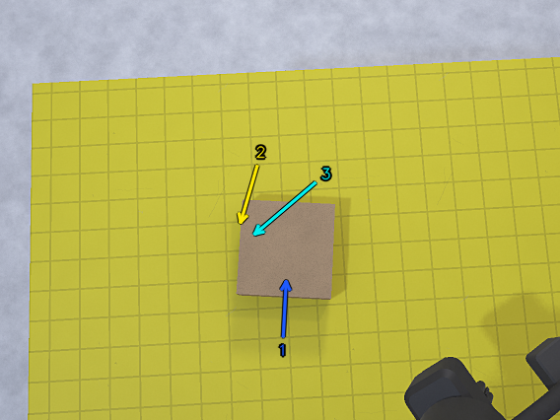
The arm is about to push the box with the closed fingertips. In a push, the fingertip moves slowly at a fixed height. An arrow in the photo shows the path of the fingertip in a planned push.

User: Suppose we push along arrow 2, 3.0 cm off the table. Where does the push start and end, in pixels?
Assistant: From (257, 165) to (240, 222)

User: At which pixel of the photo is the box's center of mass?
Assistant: (286, 250)

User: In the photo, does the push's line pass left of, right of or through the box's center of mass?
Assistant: Left of it

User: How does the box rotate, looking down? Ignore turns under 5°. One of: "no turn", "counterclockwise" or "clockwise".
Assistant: counterclockwise
